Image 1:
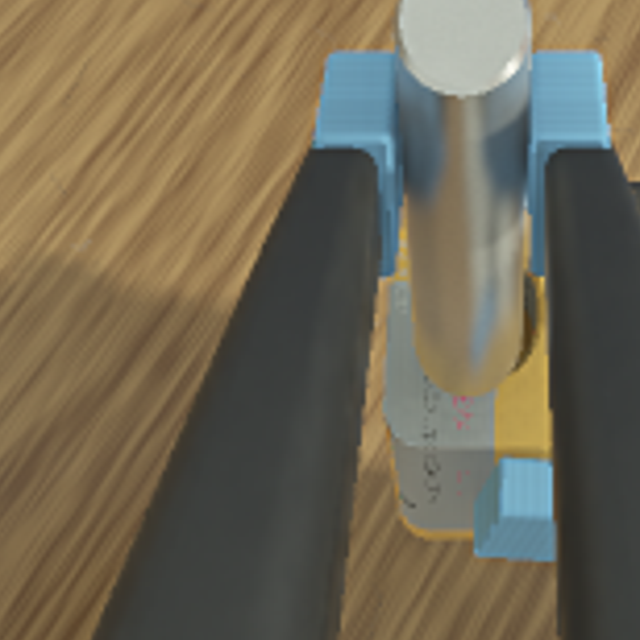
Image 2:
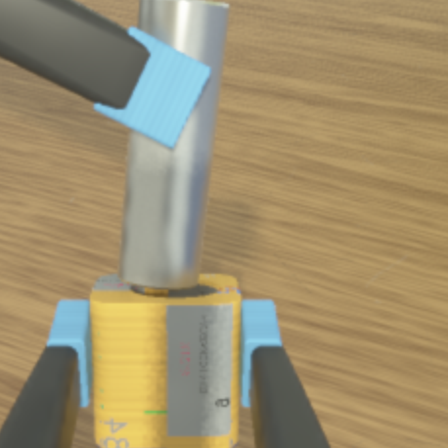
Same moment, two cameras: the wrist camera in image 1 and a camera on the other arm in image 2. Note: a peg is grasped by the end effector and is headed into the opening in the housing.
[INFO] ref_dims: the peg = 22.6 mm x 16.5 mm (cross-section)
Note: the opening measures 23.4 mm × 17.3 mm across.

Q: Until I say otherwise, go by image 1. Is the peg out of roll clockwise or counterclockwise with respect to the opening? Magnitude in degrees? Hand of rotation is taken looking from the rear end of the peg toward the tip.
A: counterclockwise, 0.6 degrees
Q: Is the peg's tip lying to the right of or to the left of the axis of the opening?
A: left
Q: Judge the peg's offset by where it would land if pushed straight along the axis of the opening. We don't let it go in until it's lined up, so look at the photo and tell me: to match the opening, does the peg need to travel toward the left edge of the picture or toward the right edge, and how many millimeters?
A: Toward the right edge, 2.2 mm
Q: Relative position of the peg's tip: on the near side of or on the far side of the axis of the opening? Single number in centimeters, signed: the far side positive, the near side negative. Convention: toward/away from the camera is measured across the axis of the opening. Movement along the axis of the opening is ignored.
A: -0.50
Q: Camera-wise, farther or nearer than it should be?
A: Nearer
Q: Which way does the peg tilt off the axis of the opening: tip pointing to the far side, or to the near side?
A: near side
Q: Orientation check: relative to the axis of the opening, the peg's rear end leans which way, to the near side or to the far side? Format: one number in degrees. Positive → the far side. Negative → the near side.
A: 6.0
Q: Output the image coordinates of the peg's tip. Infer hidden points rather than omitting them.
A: (468, 333)
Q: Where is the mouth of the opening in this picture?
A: (481, 306)
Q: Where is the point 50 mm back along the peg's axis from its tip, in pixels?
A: (464, 134)
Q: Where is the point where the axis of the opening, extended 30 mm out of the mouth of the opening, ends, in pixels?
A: (479, 213)
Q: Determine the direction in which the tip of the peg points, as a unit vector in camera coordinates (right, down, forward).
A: [-0.01, 0.62, 0.78]
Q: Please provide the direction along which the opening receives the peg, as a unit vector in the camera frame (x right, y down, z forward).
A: [0.00, 0.54, 0.84]
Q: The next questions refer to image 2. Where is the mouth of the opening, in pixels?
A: (176, 287)
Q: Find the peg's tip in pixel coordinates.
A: (157, 281)
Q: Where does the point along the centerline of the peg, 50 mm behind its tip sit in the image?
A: (176, 94)
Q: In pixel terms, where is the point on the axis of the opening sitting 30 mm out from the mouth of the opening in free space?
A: (175, 177)
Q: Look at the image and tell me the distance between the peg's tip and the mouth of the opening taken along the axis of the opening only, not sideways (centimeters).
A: 0.12 cm
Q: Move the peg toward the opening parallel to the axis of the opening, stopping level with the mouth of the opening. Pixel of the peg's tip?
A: (157, 285)
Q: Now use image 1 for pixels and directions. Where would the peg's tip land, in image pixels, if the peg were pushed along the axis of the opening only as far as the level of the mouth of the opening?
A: (468, 337)
